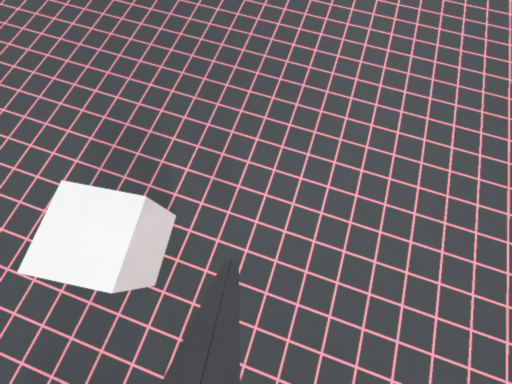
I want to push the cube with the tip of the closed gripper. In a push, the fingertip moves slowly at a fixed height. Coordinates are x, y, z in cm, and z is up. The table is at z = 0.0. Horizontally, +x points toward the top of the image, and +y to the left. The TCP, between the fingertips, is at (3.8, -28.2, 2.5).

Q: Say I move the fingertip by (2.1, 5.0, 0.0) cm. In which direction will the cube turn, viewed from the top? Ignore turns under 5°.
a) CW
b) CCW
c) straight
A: b

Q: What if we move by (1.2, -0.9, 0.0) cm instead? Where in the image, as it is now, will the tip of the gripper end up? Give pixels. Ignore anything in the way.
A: (250, 236)

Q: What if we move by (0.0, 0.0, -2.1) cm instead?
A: (235, 263)
